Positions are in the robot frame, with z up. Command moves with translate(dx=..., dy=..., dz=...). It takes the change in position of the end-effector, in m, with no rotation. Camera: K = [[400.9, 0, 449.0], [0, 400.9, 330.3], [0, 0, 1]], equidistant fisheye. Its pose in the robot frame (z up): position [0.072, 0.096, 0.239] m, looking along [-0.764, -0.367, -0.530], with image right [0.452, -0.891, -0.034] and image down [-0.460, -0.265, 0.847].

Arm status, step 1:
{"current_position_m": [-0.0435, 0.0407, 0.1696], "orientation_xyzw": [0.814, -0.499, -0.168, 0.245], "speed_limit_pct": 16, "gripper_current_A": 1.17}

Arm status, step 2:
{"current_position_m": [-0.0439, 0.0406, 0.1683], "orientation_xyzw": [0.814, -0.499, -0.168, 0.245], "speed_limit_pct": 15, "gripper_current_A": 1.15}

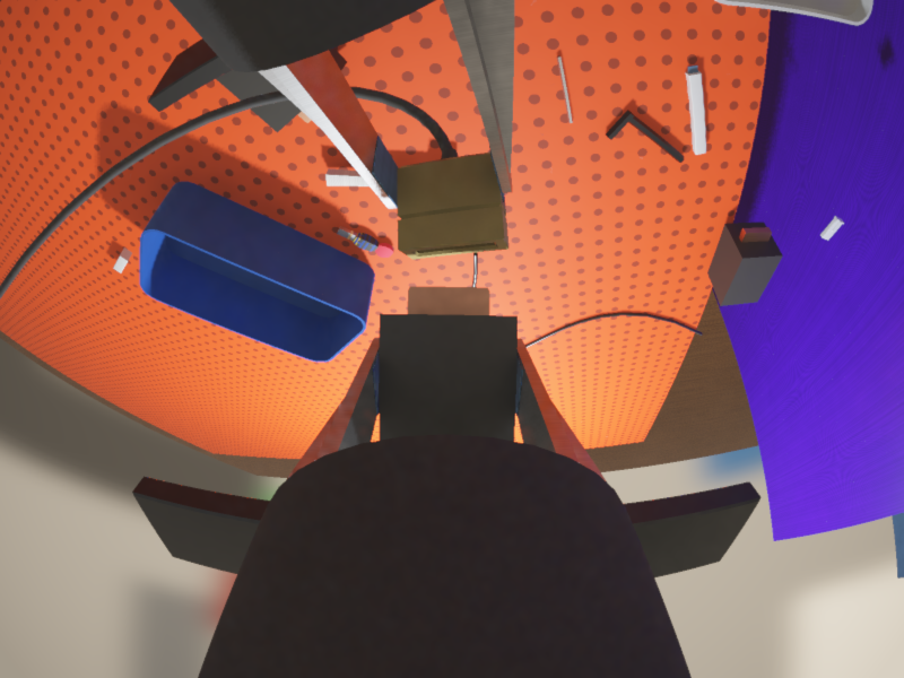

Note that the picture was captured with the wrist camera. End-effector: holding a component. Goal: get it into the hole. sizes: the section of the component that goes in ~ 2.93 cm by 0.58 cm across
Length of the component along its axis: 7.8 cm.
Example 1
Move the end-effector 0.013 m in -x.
translate(dx=-0.0130, dy=0.0000, dz=0.0000)
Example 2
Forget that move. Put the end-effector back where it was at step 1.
translate(dx=0.0004, dy=0.0001, dz=0.0013)
